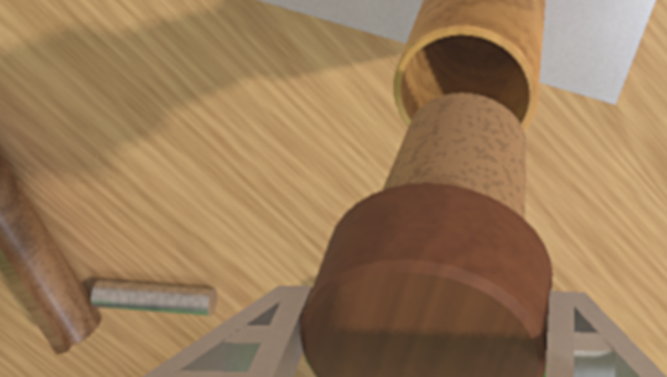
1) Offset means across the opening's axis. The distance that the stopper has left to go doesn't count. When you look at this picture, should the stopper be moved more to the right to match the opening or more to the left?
left
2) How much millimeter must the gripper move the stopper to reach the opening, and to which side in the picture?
2.1 mm to the left
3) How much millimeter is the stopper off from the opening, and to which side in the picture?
2.1 mm to the right
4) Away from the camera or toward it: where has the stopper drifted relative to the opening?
Away from it
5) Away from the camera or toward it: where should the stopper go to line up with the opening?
Toward it
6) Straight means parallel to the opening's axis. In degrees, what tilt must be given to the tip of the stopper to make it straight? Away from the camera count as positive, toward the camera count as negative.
+7.9°
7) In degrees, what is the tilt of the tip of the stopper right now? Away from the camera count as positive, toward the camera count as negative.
-7.9°
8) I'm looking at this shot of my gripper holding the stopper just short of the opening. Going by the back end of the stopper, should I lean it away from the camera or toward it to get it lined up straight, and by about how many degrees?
Toward the camera, 7.9°
